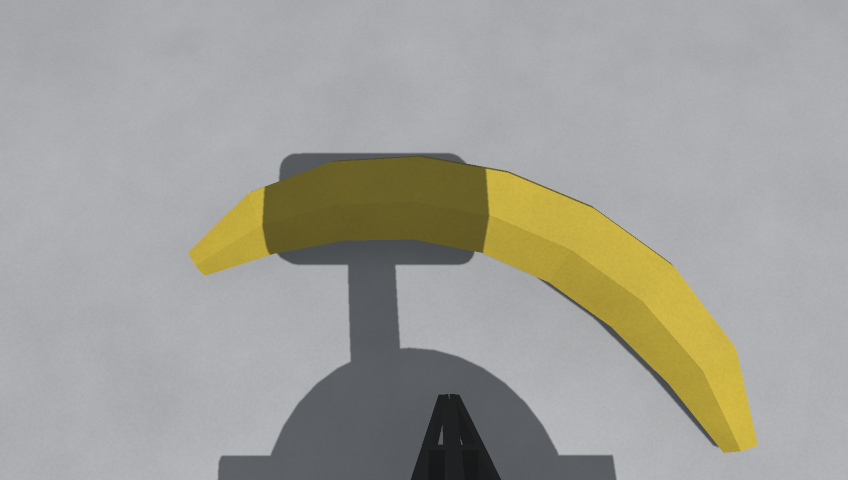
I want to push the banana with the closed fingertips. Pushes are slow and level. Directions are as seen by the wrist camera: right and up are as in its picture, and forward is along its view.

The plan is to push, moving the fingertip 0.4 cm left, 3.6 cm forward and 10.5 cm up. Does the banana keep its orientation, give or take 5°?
No.
